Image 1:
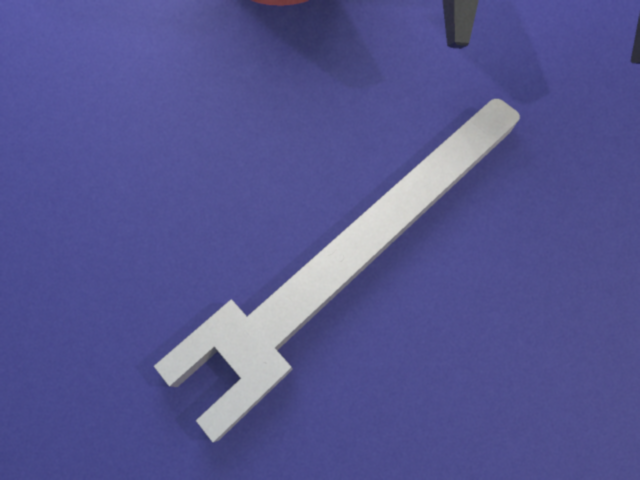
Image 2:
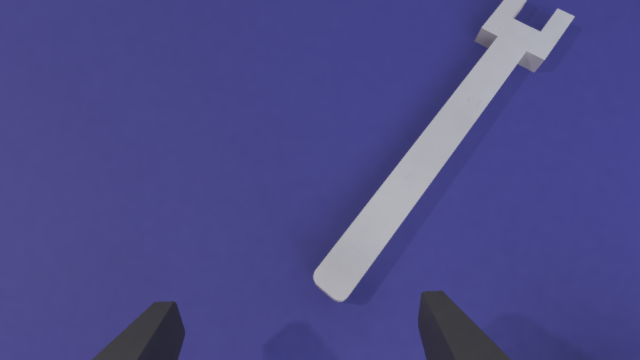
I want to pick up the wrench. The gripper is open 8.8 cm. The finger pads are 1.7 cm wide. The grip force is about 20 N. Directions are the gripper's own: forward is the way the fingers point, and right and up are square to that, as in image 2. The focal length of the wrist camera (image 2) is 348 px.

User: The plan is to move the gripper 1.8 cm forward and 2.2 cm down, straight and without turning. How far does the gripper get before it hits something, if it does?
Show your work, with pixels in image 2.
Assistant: Path of the gripper's tip: [299, 311] to [304, 313]
Height above the table: 4.0 cm to 1.2 cm
Nothing is in the way.
Answer: All the way

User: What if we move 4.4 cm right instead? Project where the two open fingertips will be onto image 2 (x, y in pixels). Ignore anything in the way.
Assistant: [299, 311] and [538, 302]

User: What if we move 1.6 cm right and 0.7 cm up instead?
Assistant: [219, 300] and [465, 290]
